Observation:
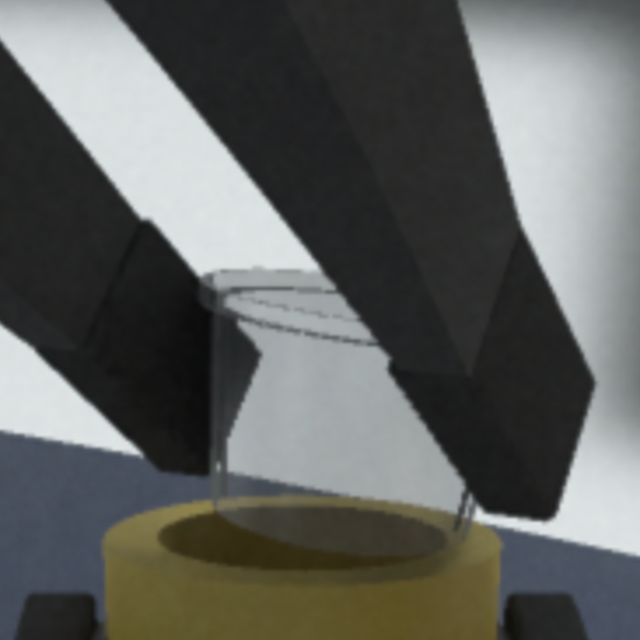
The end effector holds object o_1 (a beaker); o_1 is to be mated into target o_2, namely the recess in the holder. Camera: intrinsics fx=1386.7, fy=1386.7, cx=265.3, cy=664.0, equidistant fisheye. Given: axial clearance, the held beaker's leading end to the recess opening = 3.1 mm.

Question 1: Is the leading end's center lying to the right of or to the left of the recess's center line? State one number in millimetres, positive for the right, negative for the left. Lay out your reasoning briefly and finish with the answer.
Leading end at [340, 511], recess at [302, 534]
Gap along the axis ≈ 3.1 mm
Pushed straight in, it lands at [340, 540]
Its miss has a component of 37.9 px to the right
Scale that way ≈ 9.59 px/mm
Offset = 37.9 / 9.59 = 4.0 mm
So: +4.0
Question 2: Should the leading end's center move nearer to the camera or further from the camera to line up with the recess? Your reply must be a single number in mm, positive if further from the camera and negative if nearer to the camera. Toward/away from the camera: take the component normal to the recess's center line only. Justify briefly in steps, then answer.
Leading end at [340, 511], recess at [302, 534]
Gap along the axis ≈ 3.1 mm
Pushed straight in, it lands at [340, 540]
Its miss has a component of 5.9 px nearer to the camera
Scale that way ≈ 2.17 px/mm
Offset = 5.9 / 2.17 = 2.7 mm
So: +2.7
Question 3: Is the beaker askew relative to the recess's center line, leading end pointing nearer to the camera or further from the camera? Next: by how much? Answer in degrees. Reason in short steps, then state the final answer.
If it were straight, the beaker would be seen about 78° from end-on
It's seen about 73° from end-on
Its rear end leans 78 - 73 = 5° nearer to the camera, so its leading end points further from the camera
So: further, 5°
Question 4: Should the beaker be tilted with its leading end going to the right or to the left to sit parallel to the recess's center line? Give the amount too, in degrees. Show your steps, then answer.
Leading end at [340, 511]
10 mm back along its center line: [353, 417]
If it were straight, that would be at [341, 415]
The difference has a component of 11.7 px to the right
At about 9.9 px/mm, that's 11.7 / 9.9 = 1.2 mm
Its rear end leans asin(1.2 / 10) = 7° that way, so its leading end points to the left
So: right, 7°
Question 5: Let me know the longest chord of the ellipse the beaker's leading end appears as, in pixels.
260 px
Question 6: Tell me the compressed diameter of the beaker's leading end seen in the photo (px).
75 px
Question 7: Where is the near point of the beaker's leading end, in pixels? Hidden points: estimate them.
[340, 552]
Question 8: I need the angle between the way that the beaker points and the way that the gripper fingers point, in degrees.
52°
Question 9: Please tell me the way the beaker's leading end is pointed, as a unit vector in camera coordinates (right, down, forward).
[-0.11, 0.91, 0.40]
